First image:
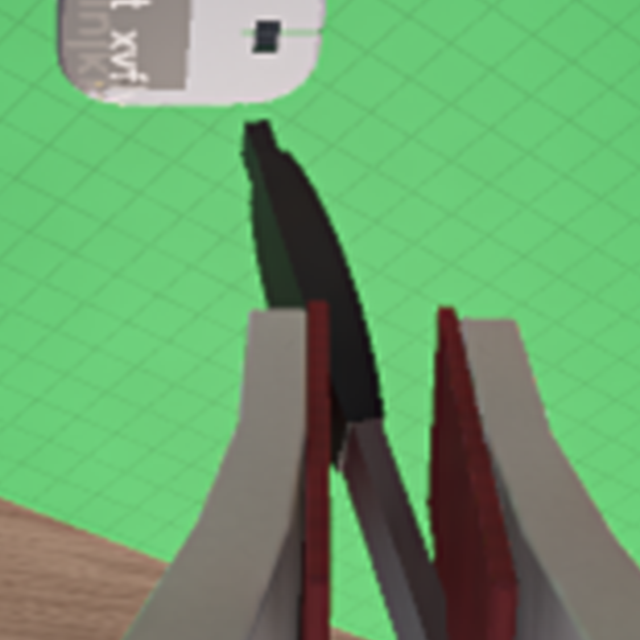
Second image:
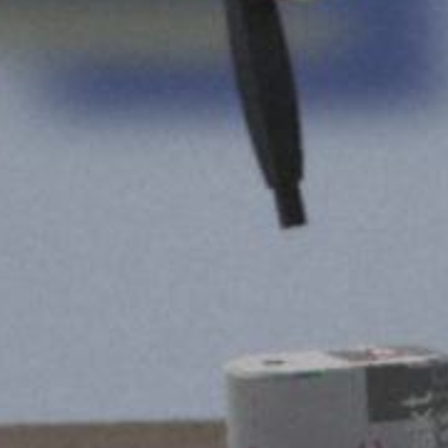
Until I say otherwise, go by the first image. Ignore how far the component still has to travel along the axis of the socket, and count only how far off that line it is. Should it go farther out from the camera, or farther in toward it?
Farther out from the camera, 2.3 mm.

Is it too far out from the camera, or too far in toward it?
Too far in toward the camera, 2.3 mm.

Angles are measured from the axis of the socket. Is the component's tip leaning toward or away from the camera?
It's leaning toward the camera.

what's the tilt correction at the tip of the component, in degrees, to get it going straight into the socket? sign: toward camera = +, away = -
-2°

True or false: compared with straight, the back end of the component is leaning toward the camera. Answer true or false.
false

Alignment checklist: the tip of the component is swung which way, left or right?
left

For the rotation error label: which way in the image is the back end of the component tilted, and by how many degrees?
Right, 8°

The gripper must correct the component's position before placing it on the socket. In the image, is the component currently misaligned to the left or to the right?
To the left

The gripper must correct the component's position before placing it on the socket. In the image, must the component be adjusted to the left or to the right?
To the right
